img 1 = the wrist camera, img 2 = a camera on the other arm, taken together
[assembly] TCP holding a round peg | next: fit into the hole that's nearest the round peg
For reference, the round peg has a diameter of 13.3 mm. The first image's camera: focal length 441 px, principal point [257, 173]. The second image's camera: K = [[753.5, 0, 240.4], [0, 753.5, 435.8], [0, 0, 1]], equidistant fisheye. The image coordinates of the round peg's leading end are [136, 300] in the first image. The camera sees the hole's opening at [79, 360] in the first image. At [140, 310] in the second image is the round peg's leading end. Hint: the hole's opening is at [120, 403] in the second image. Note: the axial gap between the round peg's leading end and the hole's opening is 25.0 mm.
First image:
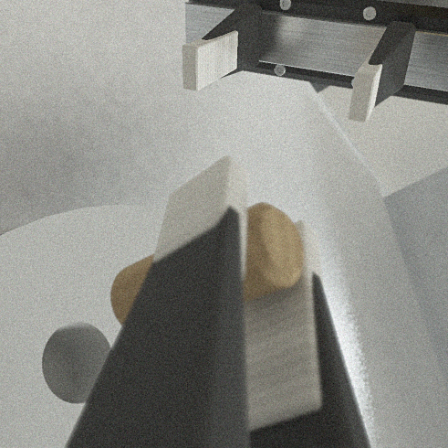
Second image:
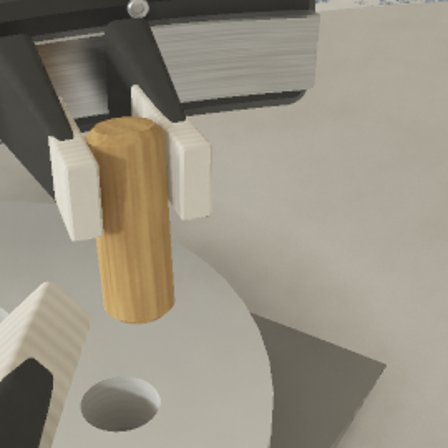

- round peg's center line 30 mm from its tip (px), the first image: [252, 252]
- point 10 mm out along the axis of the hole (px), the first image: [107, 347]
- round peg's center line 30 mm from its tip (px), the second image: [126, 160]
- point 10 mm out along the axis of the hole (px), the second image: [116, 367]
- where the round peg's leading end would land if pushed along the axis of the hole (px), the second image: [147, 405]
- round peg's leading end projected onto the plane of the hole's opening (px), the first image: [63, 339]
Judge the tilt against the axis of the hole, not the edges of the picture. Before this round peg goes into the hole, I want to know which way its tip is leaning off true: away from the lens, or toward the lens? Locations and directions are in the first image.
Away from the lens
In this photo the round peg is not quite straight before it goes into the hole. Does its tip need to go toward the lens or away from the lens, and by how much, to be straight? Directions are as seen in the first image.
Toward the lens, 4°
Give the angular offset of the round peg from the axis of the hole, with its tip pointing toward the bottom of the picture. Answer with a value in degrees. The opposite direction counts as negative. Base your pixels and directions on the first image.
-4
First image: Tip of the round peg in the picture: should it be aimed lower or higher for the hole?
lower
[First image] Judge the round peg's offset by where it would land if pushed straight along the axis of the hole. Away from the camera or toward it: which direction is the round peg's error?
Toward the camera.
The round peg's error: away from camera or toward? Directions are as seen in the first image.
Toward the camera.
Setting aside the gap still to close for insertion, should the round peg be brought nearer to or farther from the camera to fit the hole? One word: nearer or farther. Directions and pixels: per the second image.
farther
